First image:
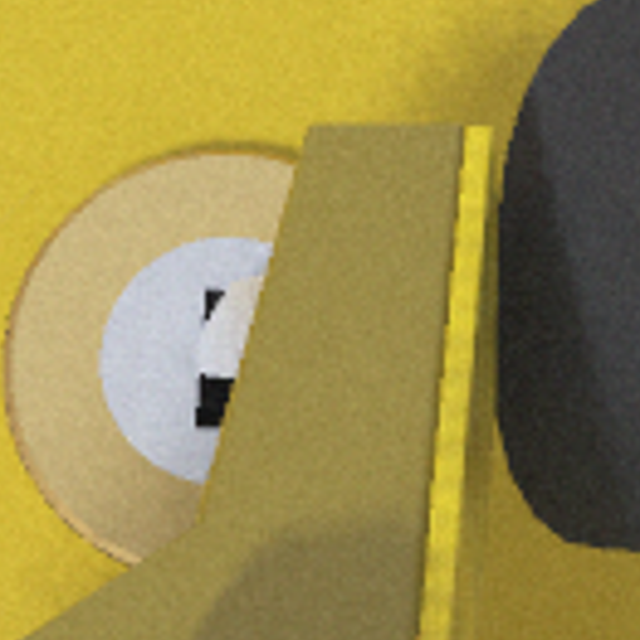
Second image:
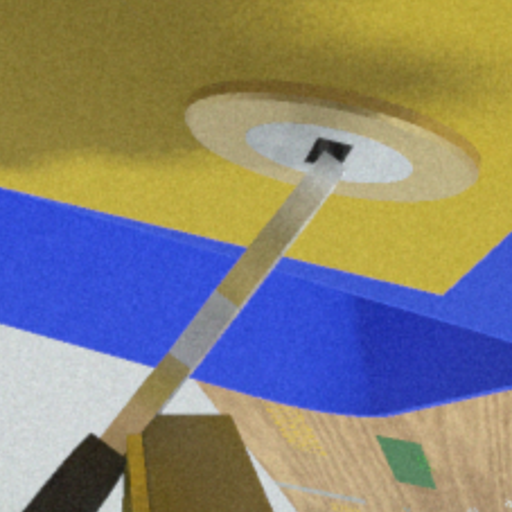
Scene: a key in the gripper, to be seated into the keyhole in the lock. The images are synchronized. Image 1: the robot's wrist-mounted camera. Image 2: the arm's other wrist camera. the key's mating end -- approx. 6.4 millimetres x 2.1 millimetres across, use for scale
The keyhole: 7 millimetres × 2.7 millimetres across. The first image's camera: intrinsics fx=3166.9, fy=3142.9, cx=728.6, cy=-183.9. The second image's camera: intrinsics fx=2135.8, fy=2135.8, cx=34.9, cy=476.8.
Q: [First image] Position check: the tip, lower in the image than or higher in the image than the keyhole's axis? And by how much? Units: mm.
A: 0 mm
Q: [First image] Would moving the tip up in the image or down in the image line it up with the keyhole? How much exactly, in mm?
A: 0 mm
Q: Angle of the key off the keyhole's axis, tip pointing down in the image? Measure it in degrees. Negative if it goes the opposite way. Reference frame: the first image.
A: -2
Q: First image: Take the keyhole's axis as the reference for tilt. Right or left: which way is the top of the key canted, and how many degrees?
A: Right, 24 degrees
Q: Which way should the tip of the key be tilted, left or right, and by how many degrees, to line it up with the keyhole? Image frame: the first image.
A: Right, 24 degrees
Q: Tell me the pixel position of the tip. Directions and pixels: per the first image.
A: (217,355)
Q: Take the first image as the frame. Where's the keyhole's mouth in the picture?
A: (227,359)
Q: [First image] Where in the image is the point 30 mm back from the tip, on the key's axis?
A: (563,281)
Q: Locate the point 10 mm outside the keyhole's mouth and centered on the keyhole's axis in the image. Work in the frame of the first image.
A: (247,324)
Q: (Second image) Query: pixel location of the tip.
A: (334,163)
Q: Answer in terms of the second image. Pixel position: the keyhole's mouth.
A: (328,153)
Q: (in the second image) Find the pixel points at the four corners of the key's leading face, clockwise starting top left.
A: (324,150), (347,168), (343,175), (320,158)
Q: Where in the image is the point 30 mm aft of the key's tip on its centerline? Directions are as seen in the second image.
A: (84,484)
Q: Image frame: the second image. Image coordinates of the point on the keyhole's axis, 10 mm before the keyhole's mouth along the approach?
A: (297,284)
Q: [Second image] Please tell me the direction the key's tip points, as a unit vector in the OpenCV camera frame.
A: [0.61, -0.78, 0.12]
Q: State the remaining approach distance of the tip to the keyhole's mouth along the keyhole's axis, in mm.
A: 1 mm
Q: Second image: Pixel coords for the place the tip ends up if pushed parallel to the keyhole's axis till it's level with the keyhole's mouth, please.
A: (335,155)
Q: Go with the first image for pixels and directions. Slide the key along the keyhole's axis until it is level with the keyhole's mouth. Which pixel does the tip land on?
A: (216,357)
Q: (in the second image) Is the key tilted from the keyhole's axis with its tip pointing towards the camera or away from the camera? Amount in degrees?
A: away, 4°
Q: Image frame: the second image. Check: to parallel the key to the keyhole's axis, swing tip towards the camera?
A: yes
